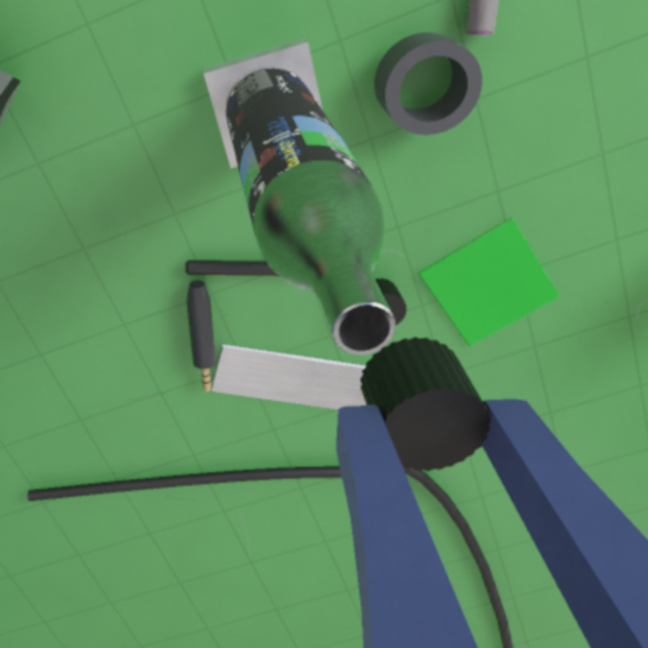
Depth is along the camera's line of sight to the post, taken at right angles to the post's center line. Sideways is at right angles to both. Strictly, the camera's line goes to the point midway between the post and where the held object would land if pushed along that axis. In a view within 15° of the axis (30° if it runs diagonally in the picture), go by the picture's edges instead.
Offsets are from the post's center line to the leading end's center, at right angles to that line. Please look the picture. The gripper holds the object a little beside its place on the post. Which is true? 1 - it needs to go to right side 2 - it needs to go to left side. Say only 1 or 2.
2
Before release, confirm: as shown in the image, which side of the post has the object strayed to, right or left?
Right
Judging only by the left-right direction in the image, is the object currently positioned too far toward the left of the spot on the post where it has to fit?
No
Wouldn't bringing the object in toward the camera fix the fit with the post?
Yes
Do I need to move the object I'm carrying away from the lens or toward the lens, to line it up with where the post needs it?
I need to move it toward the lens.
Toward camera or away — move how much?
2 mm toward the camera.
